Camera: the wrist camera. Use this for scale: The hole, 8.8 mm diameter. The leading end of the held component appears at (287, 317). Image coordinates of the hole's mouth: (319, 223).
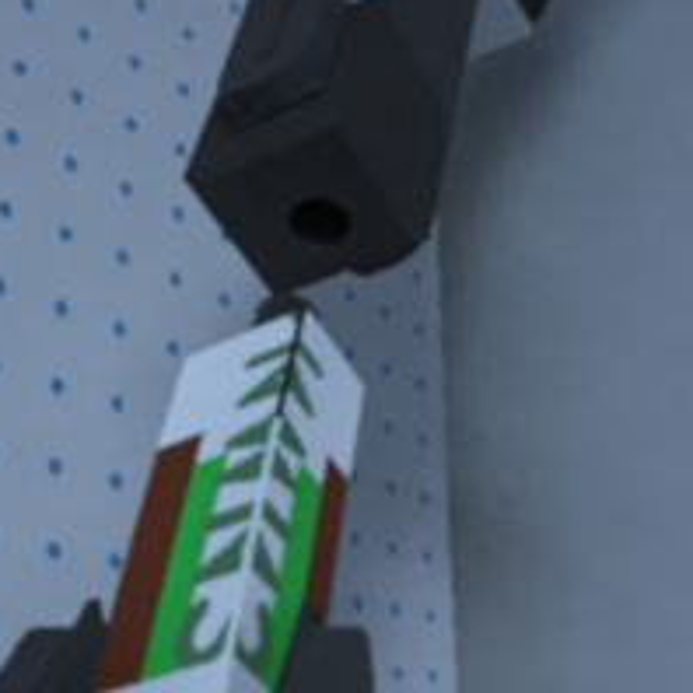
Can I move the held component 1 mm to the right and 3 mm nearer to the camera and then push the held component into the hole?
No. That move goes the wrong way. Tilt the held component's tail end 2.6 degrees further from the camera, pivoting on its tip. Move the held component 1 mm to the right and 3 mm further from the camera. Then guide it straight in.
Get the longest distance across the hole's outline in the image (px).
60 px
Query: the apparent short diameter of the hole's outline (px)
48 px
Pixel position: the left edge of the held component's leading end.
(257, 311)
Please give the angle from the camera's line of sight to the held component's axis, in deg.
39.3 degrees
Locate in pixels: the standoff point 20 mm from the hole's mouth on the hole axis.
(298, 311)
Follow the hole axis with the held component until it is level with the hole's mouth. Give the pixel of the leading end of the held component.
(316, 203)
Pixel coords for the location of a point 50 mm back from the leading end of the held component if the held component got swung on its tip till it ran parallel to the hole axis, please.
(219, 633)
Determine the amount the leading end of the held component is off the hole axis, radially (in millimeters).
3 mm
